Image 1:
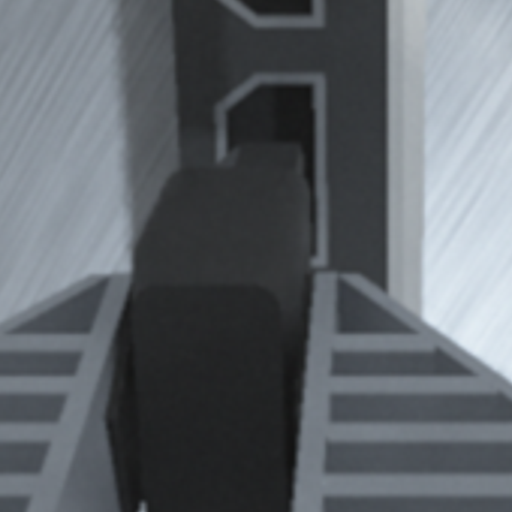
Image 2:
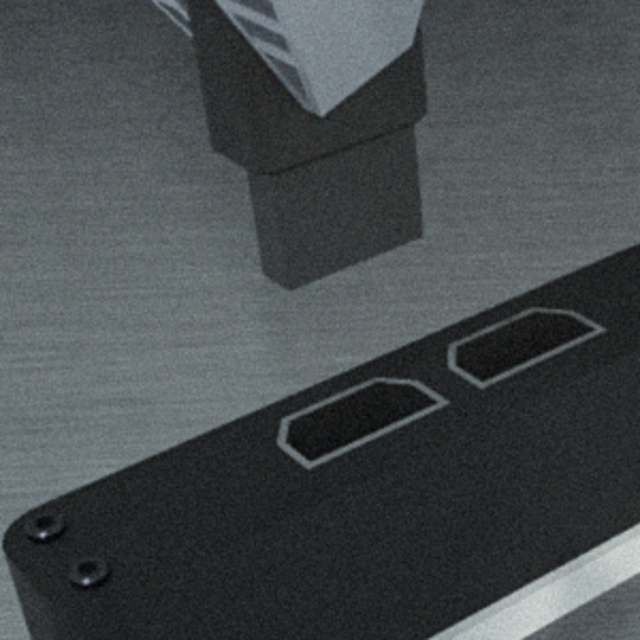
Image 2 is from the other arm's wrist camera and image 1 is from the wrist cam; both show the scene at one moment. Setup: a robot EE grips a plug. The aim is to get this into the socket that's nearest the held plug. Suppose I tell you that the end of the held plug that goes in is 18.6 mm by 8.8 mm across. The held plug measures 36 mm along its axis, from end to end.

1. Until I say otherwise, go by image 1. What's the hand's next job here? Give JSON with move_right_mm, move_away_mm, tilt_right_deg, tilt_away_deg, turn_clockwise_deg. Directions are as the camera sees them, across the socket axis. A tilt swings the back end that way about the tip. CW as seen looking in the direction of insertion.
{"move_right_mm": -0.1, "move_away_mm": 0.2, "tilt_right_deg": 0, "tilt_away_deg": 0, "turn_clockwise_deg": 0}
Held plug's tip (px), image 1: (255, 241)
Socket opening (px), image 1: (271, 172)
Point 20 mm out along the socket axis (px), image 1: (256, 233)
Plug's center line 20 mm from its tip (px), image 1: (233, 325)
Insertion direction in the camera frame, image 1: [0.00, -0.33, 0.94]
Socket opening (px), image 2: (354, 416)
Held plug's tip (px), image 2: (336, 251)
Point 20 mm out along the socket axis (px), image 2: (337, 272)
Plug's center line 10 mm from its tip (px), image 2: (326, 170)
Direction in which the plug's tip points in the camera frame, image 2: [0.06, 0.79, 0.61]
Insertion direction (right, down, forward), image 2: [0.06, 0.79, 0.61]
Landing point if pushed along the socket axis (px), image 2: (356, 416)
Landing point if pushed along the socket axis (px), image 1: (273, 170)
